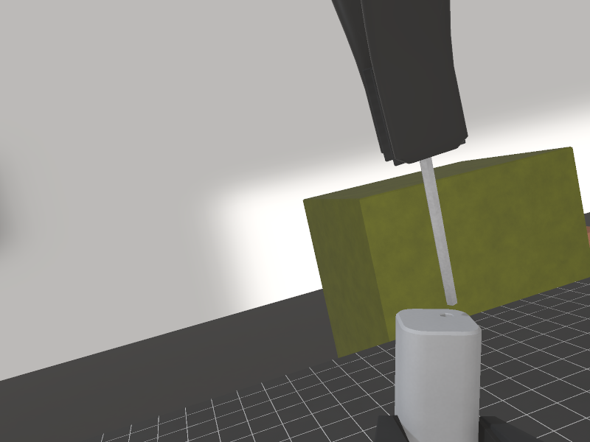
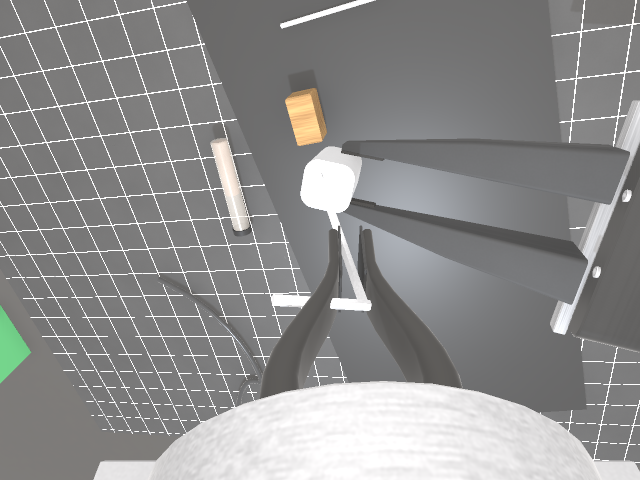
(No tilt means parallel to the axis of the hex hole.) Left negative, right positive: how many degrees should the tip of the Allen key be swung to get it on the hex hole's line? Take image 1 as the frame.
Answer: -9°
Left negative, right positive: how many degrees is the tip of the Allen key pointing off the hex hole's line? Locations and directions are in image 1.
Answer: 9°
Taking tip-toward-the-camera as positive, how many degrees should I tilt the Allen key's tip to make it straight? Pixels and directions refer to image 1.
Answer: 25 degrees
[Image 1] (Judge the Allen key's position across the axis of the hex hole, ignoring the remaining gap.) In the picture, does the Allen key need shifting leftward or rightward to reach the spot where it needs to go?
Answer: It needs shifting leftward.
